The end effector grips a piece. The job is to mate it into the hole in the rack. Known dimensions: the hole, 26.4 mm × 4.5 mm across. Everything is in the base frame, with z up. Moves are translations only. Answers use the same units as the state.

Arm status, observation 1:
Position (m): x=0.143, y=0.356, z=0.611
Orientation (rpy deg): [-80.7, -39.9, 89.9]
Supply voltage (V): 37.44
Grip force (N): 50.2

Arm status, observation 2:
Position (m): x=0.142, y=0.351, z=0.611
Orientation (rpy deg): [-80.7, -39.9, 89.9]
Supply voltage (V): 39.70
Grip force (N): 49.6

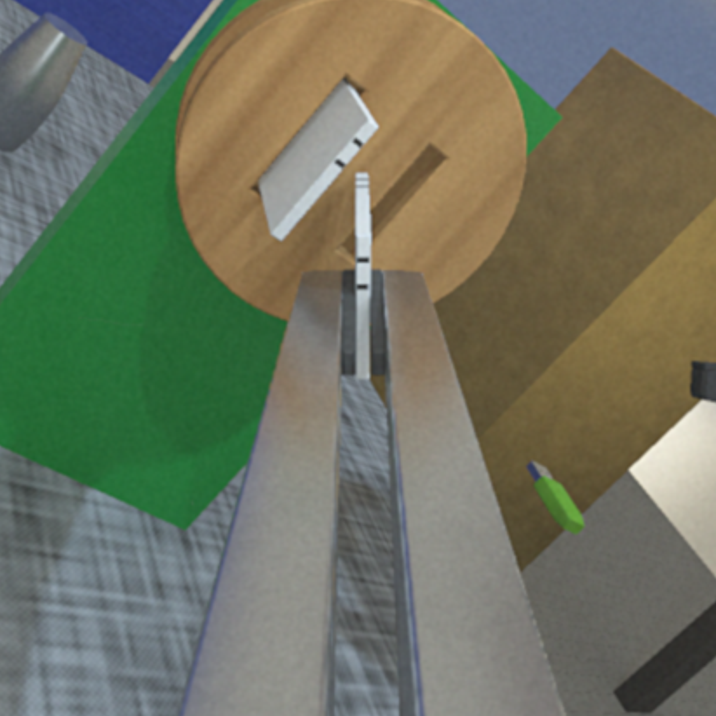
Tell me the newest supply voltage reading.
39.70 V
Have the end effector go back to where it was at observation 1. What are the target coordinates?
x=0.143, y=0.356, z=0.611
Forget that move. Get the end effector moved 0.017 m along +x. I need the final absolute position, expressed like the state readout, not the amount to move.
x=0.159, y=0.351, z=0.611
